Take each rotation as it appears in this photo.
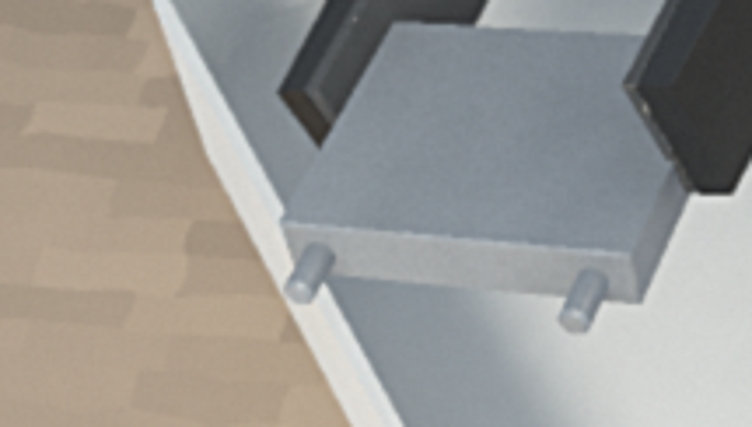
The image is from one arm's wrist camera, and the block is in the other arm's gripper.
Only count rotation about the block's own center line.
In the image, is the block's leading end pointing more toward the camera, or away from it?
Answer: toward
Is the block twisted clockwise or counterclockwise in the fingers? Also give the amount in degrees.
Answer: 13° clockwise
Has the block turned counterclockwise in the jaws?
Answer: no
